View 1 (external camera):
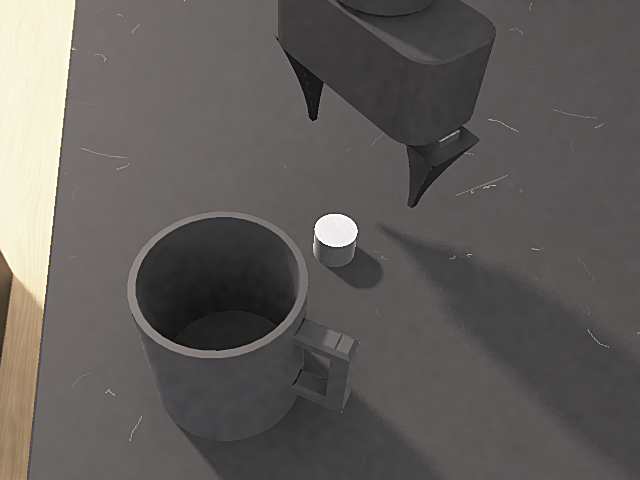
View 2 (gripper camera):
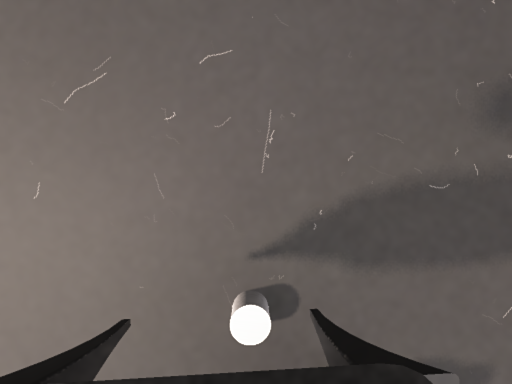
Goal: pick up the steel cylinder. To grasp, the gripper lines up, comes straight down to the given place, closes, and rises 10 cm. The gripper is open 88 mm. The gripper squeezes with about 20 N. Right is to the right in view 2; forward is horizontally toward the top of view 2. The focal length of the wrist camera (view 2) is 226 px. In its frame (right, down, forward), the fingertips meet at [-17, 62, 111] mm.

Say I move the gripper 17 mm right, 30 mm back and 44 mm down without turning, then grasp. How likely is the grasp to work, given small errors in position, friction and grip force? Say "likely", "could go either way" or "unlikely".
likely

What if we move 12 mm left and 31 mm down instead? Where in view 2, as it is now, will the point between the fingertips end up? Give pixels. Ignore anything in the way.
[207, 288]

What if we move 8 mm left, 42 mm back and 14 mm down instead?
[209, 376]
